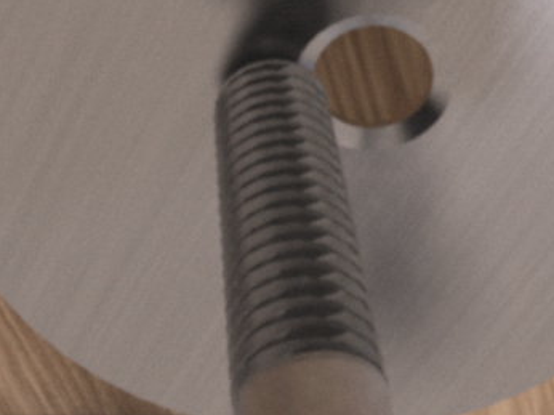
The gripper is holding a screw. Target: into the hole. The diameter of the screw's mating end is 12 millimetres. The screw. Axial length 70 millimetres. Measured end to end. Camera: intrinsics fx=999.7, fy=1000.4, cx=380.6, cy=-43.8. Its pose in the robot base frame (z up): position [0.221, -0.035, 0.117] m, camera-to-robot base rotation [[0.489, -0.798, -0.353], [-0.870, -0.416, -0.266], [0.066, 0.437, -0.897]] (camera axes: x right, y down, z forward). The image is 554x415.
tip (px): (270, 103)
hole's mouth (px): (373, 84)
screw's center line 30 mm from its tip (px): (302, 341)
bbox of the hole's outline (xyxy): [312, 31, 434, 134]
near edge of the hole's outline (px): (374, 31)
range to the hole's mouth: 10.6 cm

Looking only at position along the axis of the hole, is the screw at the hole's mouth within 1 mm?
yes
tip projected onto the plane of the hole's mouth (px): (271, 98)

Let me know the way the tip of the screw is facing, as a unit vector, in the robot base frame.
[0.02, 0.14, -0.99]

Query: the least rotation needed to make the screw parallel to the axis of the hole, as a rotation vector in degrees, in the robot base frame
[-8, 1, 0]

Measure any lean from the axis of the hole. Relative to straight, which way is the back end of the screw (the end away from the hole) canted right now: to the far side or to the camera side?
Far side

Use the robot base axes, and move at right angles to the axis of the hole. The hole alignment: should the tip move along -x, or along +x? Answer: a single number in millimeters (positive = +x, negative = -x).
6.4

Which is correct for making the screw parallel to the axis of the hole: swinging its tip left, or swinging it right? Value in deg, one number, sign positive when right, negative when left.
7

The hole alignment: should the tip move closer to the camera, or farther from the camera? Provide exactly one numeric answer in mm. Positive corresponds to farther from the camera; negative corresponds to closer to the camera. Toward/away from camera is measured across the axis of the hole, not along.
-1.3

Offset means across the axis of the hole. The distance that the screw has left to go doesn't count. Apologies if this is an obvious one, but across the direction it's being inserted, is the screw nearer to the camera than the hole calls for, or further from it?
further
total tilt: 8°
